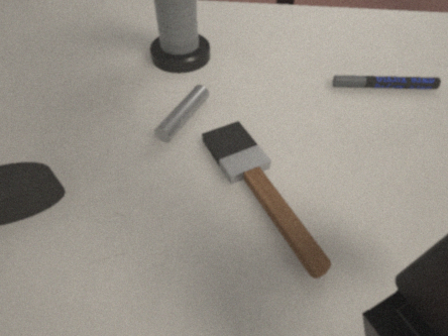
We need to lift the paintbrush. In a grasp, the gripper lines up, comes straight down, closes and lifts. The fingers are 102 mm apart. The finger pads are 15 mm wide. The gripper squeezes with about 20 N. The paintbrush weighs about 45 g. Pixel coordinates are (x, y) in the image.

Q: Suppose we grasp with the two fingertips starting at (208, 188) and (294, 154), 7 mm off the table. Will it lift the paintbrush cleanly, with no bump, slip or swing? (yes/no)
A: yes
